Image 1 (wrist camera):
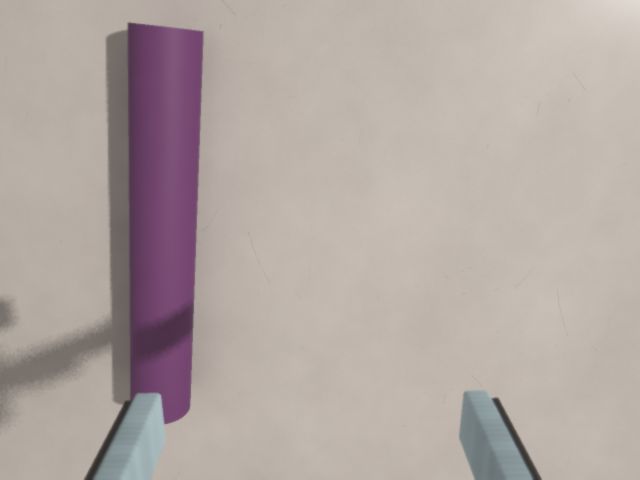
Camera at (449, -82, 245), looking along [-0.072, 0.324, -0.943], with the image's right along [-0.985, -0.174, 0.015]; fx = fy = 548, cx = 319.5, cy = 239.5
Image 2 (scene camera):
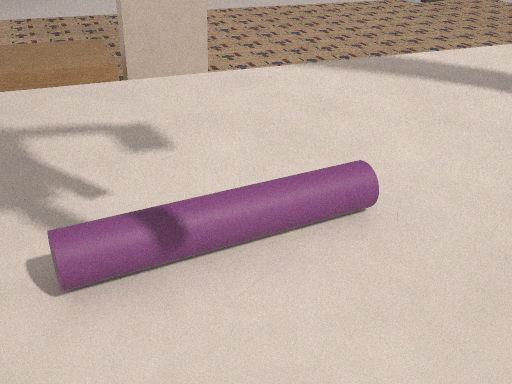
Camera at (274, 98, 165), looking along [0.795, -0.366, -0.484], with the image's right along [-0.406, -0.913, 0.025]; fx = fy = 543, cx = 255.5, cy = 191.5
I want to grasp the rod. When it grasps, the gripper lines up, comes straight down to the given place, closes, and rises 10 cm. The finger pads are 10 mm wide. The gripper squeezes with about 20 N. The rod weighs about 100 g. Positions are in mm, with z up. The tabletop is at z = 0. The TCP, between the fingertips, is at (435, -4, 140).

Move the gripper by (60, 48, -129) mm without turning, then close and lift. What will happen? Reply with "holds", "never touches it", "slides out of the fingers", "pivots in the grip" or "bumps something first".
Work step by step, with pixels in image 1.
Open fingertips: (96, 309) and (241, 308)
Their height above the table: 11 mm
Way in: clear.
The fingers overlap it by 18 mm from their tips.
Width at the pads: 29 mm
Once gripped, the pads press on it about 5° from head-on.
Weight: about 100 g
Center of mass: (163, 239), 36 mm horizontally from the middle of where it's gripped
The pads can hold that.
Answer: holds

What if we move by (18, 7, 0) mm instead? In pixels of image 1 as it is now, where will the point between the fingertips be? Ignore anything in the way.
(232, 430)

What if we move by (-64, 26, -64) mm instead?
(473, 386)

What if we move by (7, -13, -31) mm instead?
(296, 302)

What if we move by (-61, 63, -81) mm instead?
(431, 436)

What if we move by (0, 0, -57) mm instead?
(313, 305)

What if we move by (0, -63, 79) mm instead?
(508, 377)
